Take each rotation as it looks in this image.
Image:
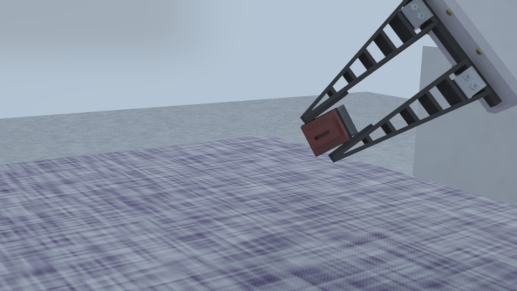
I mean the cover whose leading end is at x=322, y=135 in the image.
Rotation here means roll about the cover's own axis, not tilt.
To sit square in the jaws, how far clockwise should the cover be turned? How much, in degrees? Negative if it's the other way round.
-9.2

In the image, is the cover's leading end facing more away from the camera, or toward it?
Toward

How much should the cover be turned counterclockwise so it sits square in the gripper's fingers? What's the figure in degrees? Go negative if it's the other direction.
+9.2
